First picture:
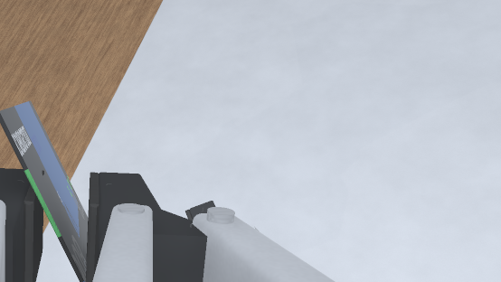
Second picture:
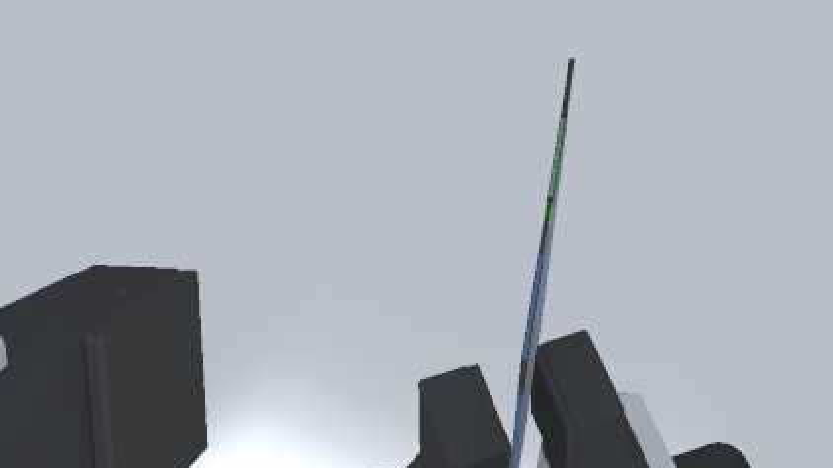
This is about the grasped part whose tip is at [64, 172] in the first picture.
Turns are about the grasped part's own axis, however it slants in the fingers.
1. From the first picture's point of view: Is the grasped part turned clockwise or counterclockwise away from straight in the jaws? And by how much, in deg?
Counterclockwise, 28°
